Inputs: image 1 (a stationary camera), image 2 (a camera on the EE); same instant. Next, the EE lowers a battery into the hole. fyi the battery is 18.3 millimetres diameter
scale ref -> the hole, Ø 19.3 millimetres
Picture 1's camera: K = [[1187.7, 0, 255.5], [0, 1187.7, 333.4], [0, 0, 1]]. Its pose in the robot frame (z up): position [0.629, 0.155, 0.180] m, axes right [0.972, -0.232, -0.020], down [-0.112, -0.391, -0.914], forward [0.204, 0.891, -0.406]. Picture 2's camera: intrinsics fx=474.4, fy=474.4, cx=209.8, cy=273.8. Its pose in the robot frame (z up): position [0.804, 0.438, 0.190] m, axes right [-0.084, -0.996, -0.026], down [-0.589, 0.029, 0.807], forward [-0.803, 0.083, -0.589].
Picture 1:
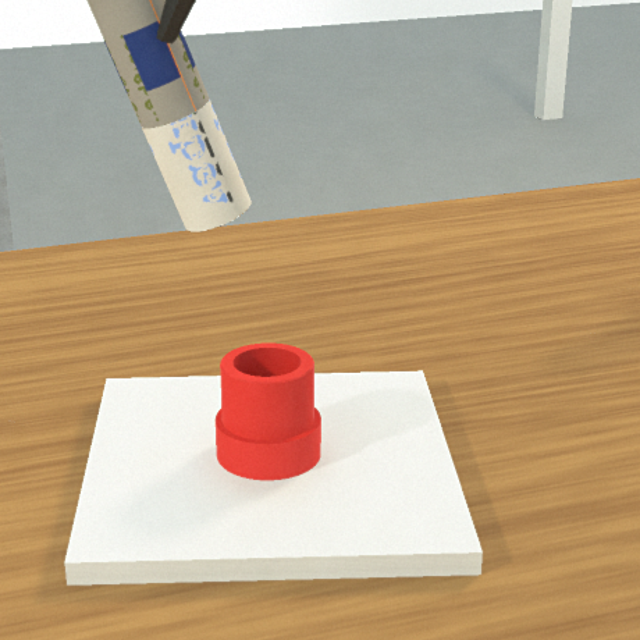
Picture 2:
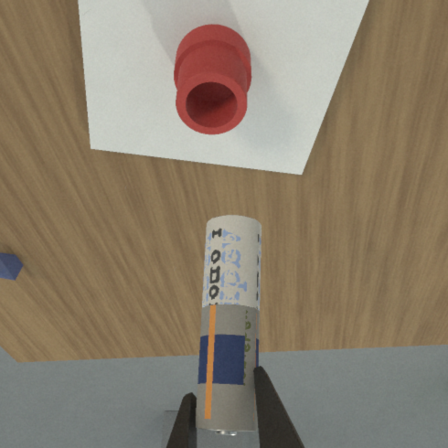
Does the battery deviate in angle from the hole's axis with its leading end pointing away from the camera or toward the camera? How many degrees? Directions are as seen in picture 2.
Toward, 20°
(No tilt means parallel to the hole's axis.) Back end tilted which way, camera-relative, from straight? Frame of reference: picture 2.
Away from the camera.
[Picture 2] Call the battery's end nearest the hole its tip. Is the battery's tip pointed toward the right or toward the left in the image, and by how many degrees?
Toward the right, 2°
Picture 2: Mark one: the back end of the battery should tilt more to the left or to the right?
right
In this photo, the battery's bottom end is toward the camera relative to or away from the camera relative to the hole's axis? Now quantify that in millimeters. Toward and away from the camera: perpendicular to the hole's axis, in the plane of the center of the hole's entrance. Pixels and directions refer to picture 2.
Away, 13 mm
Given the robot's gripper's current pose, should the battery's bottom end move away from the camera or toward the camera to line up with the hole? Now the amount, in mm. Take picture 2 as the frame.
Toward, 13 mm
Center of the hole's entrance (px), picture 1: [267, 361]
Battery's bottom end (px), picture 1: [218, 215]
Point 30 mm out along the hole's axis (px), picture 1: [265, 262]
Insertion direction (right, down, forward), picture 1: [0.02, 0.91, 0.41]
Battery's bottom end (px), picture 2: [233, 225]
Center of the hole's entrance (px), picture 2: [211, 105]
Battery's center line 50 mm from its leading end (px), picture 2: [228, 378]
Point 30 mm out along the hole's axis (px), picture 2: [209, 159]
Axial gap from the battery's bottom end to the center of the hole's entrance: 47 mm
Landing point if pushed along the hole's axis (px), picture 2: [233, 135]
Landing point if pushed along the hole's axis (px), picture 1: [224, 379]
